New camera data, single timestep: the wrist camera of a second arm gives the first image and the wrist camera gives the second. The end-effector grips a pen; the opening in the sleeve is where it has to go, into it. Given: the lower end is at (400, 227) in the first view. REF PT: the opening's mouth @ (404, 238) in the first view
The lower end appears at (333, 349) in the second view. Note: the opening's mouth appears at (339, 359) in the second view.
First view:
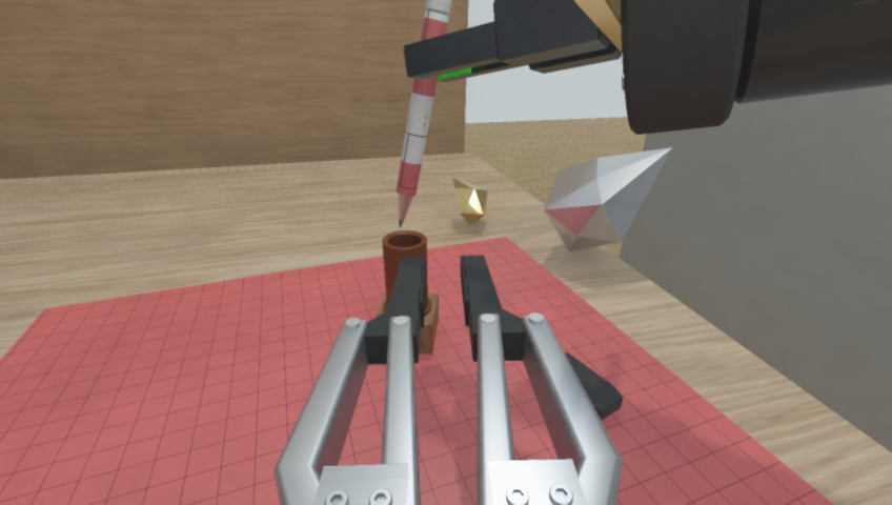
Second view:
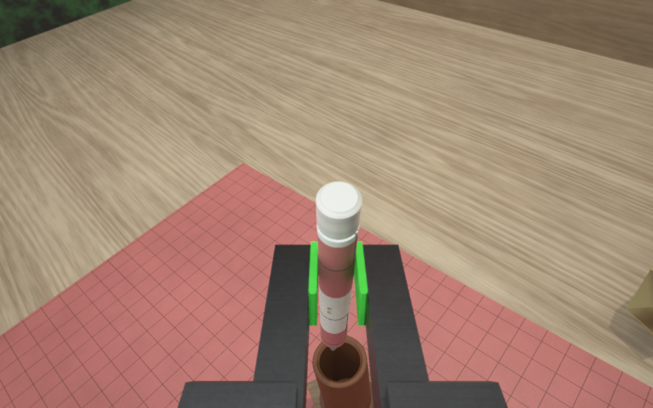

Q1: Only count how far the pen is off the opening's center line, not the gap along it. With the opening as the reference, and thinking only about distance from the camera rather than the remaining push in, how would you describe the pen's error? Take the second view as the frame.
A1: Further from the camera than the target
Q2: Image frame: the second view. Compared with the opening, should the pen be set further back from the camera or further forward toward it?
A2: Further forward
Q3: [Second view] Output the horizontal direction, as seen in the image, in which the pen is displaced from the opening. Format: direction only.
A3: left
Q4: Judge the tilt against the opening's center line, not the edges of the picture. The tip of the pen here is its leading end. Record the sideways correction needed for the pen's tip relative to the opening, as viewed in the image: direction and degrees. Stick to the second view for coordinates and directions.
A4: Right, 5°
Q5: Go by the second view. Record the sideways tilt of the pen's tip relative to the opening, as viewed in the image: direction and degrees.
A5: Left, 5°
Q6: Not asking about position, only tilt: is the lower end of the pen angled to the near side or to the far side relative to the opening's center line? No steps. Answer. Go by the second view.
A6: Far side
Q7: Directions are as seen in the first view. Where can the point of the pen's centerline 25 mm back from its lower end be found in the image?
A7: (408, 178)
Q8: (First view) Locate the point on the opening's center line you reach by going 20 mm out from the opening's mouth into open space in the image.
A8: (402, 201)
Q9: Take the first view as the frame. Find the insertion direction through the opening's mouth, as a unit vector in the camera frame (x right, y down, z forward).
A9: [0.00, 0.89, 0.46]
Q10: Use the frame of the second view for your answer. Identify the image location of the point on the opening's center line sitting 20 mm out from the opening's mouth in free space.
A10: (334, 336)
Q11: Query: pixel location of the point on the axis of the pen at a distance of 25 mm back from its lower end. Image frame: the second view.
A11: (333, 328)
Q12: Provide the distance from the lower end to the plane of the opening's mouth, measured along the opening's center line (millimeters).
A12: 7.0 mm
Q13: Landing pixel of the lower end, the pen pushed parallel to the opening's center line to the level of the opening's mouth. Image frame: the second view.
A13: (334, 357)
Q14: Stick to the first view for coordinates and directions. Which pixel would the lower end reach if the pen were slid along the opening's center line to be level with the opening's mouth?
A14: (400, 239)
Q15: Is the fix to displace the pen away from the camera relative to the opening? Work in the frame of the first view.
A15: Yes
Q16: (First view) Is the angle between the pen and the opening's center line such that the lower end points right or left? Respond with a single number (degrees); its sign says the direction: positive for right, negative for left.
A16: -12
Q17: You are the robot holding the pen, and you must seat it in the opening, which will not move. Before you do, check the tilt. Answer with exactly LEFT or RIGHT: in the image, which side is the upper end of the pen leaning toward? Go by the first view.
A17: RIGHT
